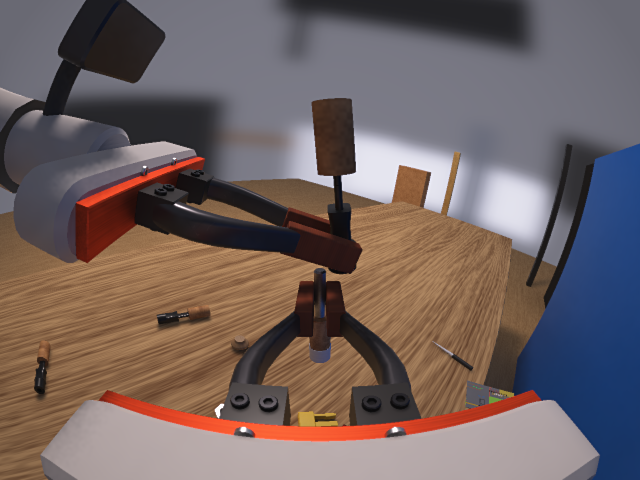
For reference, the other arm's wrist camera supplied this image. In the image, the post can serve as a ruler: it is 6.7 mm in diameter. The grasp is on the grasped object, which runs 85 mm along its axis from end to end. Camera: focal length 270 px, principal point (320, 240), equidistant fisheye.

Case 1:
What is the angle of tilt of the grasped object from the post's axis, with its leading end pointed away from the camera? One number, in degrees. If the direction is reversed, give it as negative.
4

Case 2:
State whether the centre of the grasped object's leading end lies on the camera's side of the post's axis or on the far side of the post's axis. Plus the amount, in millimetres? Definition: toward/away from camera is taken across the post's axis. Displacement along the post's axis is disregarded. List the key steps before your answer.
Leading end at (342, 267), post at (319, 269)
Gap along the axis ≈ 0.9 mm
Pushed straight on, it lands at (342, 268)
Its miss has a component of 1.3 px away from the camera
Scale that way ≈ 0.8 px/mm
Offset = 1.3 / 0.8 = 1.6 mm
Answer: Far side, 1.6 mm

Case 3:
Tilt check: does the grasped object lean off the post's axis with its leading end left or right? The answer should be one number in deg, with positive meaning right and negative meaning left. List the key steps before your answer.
Leading end at (342, 267)
50 mm back along its center line: (337, 174)
If it were straight, that would be at (344, 173)
The difference has a component of 8.0 px left
At about 2.08 px/mm, that's 8.0 / 2.08 = 3.8 mm
Its rear end leans asin(3.8 / 50) = 4° that way, so its leading end points right
Answer: 4
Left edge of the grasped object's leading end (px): (328, 268)
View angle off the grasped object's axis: 61°
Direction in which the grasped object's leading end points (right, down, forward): [0.08, 0.92, 0.39]
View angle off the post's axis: 65°
